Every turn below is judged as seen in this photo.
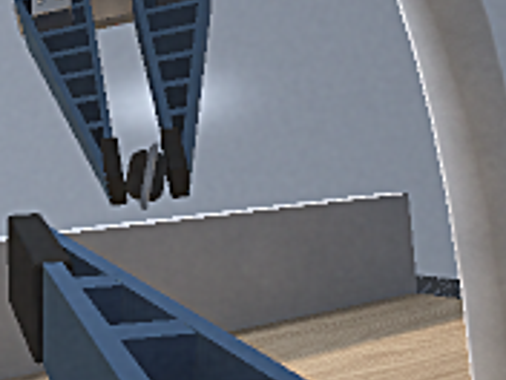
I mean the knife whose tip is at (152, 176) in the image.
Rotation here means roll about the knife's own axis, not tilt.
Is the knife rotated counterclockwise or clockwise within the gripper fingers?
Clockwise

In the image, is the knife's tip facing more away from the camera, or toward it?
Toward
